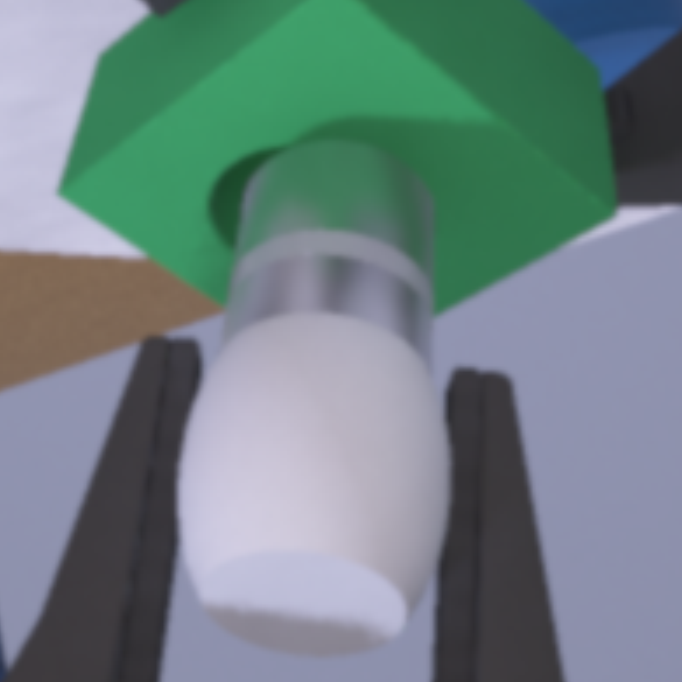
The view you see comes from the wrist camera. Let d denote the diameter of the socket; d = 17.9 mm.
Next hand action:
Move the held component 3 mm left and 5 mm farther from the camera. Then slide it straight in.

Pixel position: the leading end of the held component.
(339, 205)

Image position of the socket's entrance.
(303, 216)

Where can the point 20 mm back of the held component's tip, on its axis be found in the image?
(322, 387)

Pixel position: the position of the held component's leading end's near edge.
(346, 140)

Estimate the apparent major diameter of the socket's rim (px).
189

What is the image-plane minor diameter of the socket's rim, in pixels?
129

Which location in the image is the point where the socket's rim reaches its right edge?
(397, 226)

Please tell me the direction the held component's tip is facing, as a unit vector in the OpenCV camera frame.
[0.11, -0.65, 0.75]

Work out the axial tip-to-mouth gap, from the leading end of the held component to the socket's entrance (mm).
3

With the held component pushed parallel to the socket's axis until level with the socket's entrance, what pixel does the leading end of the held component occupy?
(341, 182)
